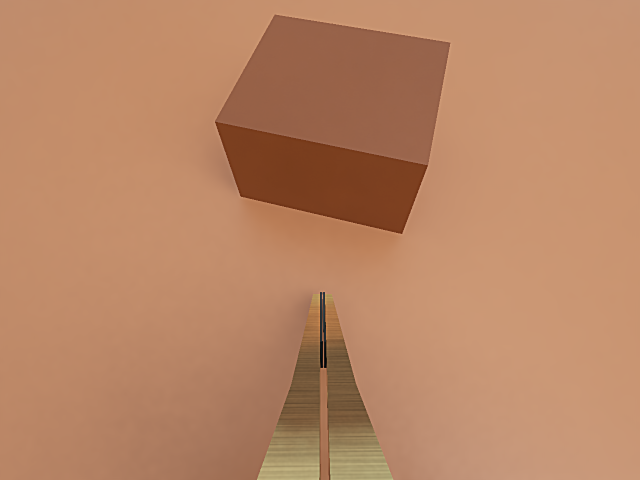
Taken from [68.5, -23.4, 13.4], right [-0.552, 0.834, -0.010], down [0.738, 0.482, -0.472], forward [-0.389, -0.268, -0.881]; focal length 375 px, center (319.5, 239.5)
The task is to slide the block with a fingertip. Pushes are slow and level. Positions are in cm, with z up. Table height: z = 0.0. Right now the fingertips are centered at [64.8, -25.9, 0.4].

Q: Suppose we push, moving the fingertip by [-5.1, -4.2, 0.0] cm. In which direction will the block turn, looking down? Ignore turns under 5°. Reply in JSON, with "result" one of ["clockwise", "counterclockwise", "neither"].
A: {"result": "clockwise"}

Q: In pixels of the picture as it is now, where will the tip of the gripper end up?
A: [307, 161]

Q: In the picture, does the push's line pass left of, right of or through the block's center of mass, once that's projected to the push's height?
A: Left of it
